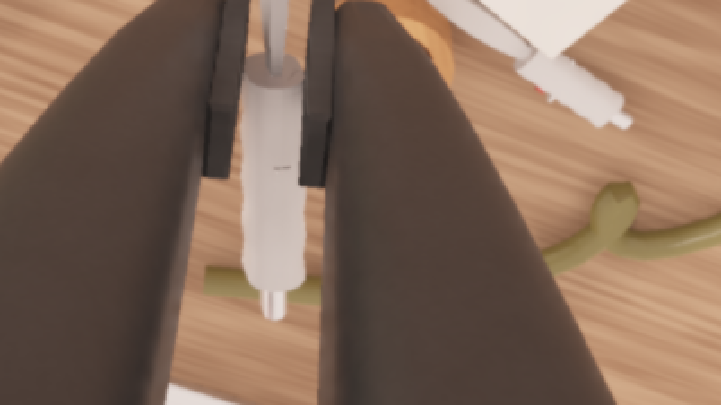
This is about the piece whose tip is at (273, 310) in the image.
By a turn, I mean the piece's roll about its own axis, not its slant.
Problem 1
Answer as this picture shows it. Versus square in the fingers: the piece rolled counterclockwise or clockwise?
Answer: counterclockwise

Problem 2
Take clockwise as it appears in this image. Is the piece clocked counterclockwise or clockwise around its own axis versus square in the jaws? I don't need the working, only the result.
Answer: counterclockwise

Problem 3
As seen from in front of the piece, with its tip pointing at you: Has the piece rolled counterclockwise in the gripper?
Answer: no
